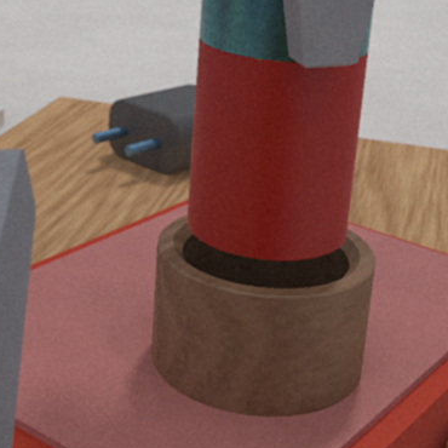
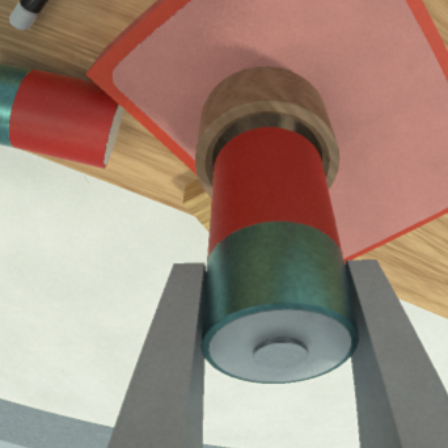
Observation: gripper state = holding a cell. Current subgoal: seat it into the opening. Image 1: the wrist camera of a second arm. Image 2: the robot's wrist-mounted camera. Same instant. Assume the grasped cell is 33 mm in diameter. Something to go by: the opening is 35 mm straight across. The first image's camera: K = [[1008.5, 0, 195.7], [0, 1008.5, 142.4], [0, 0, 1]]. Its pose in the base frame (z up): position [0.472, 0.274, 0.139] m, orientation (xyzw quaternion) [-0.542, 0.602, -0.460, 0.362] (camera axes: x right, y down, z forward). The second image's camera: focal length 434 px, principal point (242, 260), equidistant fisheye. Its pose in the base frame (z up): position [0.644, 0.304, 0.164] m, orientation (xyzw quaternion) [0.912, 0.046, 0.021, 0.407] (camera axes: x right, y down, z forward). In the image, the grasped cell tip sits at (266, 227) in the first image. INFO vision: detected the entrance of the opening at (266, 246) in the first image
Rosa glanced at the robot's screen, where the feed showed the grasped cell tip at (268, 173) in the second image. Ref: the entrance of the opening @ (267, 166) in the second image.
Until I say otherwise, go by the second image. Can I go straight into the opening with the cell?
Yes. It's lined up and straight, so push it straight in.

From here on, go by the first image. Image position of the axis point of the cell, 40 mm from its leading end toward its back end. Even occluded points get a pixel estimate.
(283, 38)

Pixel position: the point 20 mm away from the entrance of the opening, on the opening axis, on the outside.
(274, 155)

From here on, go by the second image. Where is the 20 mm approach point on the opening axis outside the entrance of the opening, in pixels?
(270, 208)

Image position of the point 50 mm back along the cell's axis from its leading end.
(277, 308)

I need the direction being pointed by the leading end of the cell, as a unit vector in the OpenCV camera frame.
[0.00, -0.74, 0.67]

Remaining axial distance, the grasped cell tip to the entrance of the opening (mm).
4.2 mm

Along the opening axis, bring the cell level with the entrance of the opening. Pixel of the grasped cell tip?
(267, 165)

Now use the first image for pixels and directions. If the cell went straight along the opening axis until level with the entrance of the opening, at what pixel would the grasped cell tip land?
(264, 246)

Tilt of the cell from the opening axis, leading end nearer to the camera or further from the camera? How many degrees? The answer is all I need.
0°

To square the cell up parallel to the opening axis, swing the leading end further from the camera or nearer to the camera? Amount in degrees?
0°
